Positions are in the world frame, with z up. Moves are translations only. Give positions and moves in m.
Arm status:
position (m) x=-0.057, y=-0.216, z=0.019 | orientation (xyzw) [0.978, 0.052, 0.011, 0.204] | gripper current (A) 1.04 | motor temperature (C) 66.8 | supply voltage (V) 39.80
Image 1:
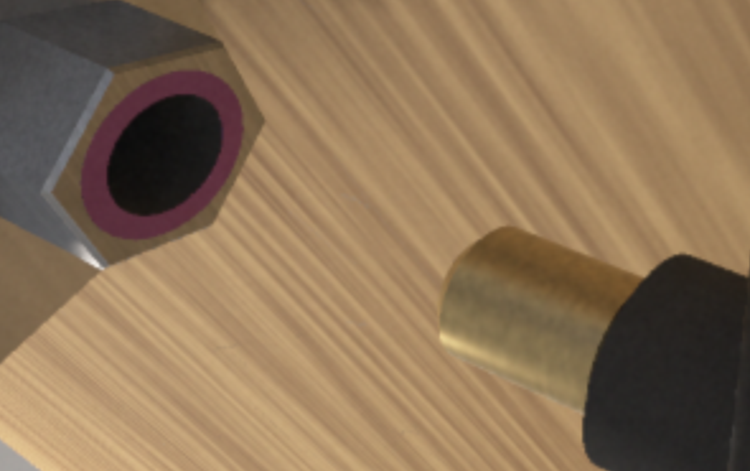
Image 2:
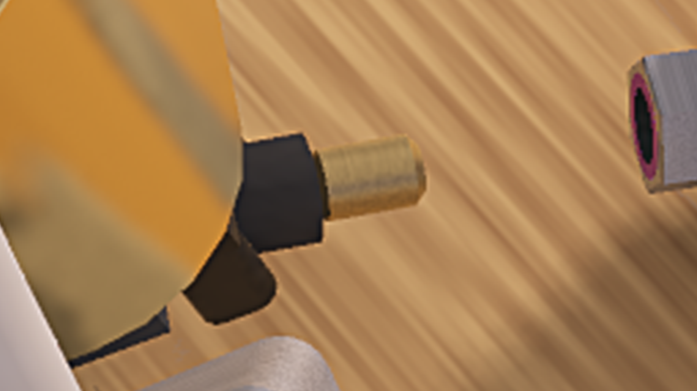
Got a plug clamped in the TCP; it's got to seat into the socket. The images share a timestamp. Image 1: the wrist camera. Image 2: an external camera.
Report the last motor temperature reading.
66.8 C
